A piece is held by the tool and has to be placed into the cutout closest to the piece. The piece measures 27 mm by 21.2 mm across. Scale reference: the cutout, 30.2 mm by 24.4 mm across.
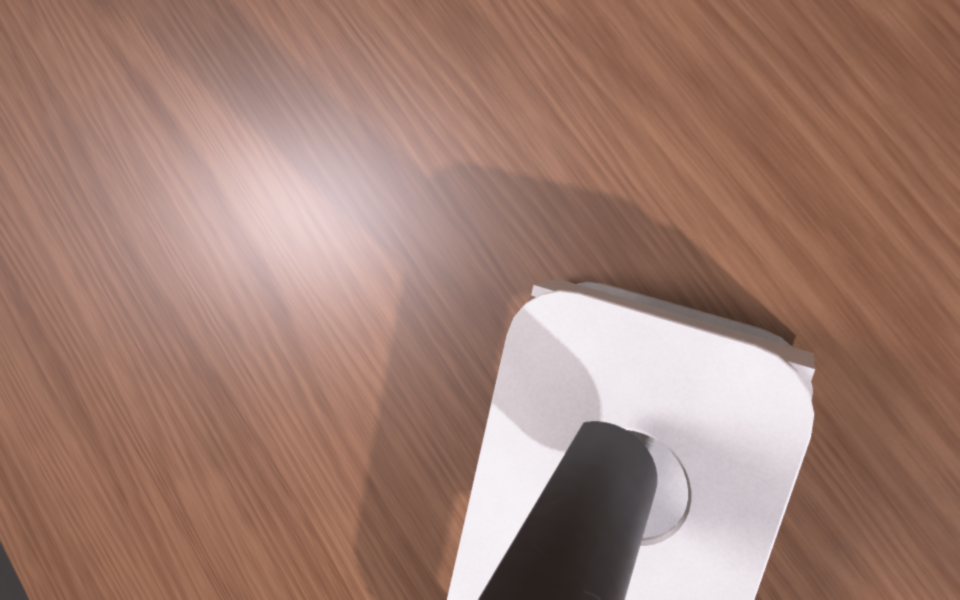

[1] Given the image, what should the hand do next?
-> Tilt the piece's tail end 4° to the left and 7° toward the top of the picture, pivoting on its tip. Shift the piece 4.0 mm to the right and 7.4 mm toward the bottom of the picture. Then push it straight in.
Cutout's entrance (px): (627, 486)
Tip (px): (602, 471)
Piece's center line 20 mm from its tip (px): (582, 514)
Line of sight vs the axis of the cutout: 26°
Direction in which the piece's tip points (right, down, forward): [0.38, -0.23, 0.90]
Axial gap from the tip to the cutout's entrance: 10.9 mm
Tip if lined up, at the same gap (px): (617, 503)
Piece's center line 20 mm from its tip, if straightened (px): (577, 503)
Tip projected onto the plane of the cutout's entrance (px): (613, 457)
